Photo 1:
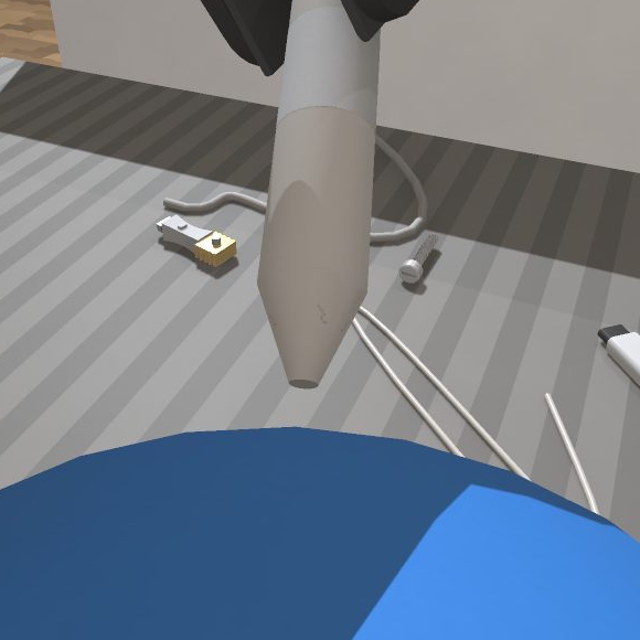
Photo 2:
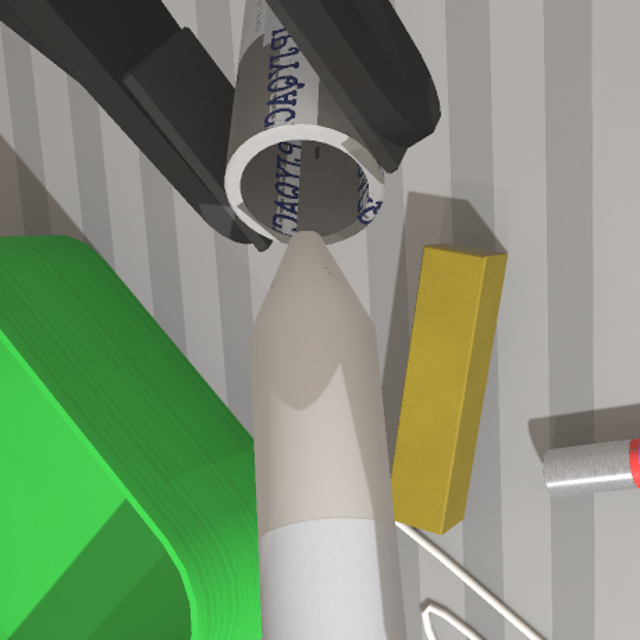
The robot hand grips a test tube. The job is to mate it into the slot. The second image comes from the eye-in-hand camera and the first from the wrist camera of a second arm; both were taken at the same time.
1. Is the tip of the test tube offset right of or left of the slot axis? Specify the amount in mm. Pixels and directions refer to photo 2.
Right, 0.5 mm
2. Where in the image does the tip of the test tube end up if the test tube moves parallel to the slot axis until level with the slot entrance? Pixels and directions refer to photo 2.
(307, 201)
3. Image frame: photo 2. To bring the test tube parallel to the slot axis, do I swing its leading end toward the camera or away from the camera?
Away
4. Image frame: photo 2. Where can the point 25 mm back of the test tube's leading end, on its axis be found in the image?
(317, 403)
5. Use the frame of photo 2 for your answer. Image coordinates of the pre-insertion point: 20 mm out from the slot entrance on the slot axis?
(299, 298)
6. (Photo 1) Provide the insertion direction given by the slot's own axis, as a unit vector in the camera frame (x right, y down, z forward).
[-0.03, 0.96, -0.27]
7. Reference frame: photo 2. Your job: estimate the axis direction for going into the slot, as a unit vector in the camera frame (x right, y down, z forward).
[-0.01, -0.83, 0.56]
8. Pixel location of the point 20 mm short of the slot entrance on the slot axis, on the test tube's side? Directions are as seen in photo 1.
(299, 294)
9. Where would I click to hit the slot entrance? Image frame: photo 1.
(295, 437)
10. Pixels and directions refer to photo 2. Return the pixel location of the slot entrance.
(304, 191)
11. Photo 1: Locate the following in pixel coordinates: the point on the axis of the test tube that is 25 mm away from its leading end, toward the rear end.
(316, 231)
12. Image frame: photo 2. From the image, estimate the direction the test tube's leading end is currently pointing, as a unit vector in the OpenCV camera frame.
[-0.09, -0.92, 0.37]
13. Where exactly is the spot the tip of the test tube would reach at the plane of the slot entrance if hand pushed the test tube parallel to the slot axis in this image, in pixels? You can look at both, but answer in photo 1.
(302, 438)
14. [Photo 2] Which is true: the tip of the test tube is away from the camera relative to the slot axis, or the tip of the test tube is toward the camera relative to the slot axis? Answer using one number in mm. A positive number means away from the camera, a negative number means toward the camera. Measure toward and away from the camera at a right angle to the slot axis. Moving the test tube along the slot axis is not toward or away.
1.9
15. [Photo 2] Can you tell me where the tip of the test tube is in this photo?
(305, 239)
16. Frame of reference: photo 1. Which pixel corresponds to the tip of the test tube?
(303, 384)
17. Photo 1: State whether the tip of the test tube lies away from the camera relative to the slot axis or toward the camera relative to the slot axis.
Away
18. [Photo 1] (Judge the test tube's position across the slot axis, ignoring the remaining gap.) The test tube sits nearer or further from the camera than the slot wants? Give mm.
Further, 1.7 mm.
